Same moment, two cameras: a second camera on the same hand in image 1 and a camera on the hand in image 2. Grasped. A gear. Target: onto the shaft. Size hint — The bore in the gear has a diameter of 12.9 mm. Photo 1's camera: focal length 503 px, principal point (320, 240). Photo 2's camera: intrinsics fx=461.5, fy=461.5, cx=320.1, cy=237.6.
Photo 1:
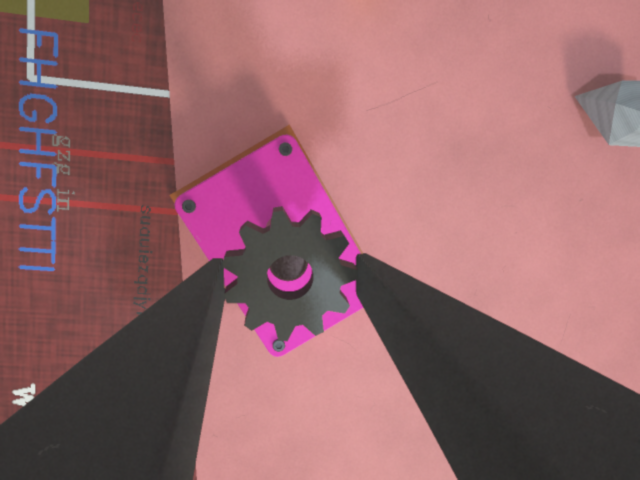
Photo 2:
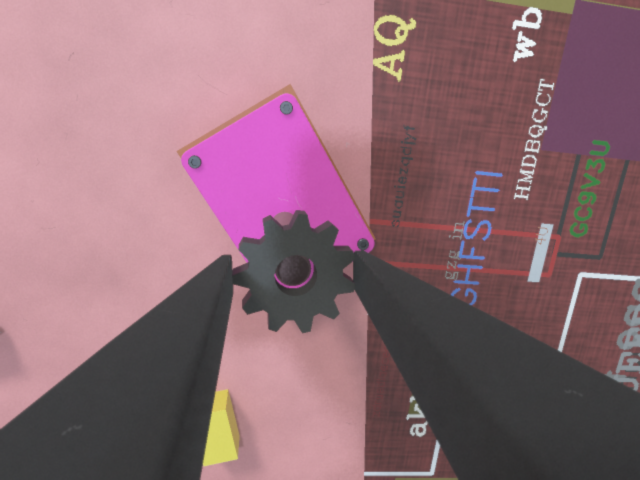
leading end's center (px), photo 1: (289, 270)
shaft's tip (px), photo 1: (288, 262)
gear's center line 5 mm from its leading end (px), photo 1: (290, 275)
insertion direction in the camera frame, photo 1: [-0.12, -0.18, 0.98]
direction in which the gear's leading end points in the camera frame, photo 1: [-0.08, -0.23, 0.97]
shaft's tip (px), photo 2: (293, 269)
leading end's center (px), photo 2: (293, 268)
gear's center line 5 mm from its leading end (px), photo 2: (295, 273)
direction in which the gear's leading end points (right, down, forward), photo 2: [-0.15, -0.22, 0.96]
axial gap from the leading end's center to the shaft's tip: 3 mm
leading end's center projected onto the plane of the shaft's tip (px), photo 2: (292, 265)
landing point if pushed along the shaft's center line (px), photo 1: (288, 267)
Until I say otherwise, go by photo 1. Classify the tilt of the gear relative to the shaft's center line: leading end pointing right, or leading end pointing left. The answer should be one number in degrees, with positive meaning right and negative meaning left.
2
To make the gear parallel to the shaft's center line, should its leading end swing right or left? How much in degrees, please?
2° left
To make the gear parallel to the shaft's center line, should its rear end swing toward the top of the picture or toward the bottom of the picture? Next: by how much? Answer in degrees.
3° up
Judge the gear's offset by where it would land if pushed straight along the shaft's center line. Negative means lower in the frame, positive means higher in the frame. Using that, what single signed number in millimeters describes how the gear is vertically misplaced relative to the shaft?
-2 mm
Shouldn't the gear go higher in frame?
Yes
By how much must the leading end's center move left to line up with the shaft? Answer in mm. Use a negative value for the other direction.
0
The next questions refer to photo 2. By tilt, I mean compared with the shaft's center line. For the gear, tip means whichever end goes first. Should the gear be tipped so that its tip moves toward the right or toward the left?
Its tip should move toward the right.
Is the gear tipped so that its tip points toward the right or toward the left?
Its tip points toward the left.
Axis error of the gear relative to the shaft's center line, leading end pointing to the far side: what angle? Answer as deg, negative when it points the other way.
2
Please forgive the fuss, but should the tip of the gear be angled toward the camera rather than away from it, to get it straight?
Yes
